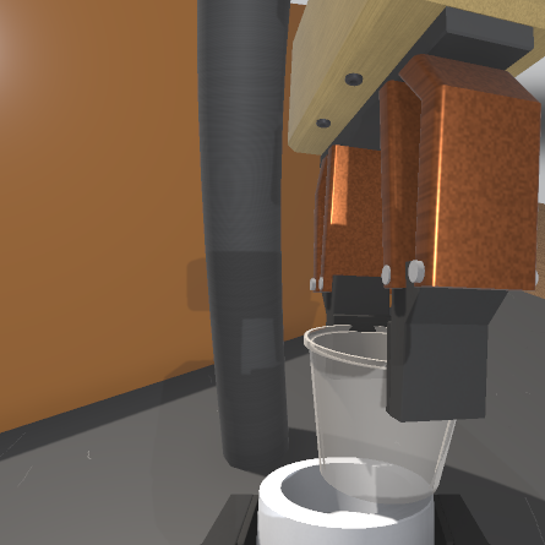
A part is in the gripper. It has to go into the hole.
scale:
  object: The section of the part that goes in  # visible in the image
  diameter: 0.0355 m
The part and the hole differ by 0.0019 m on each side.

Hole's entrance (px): (346, 485)
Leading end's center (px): (378, 470)
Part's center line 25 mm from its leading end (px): (385, 386)
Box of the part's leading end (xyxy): [319, 444, 438, 504]
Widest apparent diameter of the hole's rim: 131 px
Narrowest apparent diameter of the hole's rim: 52 px
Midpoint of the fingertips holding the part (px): (388, 392)
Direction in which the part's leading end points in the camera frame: [-0.09, 1.00, -0.03]
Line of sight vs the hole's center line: 70 deg
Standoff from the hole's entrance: 4.9 mm
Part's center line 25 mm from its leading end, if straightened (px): (379, 383)
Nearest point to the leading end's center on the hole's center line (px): (346, 468)
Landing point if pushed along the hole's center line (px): (378, 488)

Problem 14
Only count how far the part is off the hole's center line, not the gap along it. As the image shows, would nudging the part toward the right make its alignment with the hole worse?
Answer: Yes

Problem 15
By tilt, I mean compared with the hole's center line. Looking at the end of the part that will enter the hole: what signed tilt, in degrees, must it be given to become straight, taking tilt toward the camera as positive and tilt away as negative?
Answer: 7°

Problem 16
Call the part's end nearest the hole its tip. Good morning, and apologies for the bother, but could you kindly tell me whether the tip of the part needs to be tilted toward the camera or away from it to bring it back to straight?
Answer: Toward

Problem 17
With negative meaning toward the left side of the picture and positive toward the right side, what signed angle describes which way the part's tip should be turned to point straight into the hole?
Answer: +4°
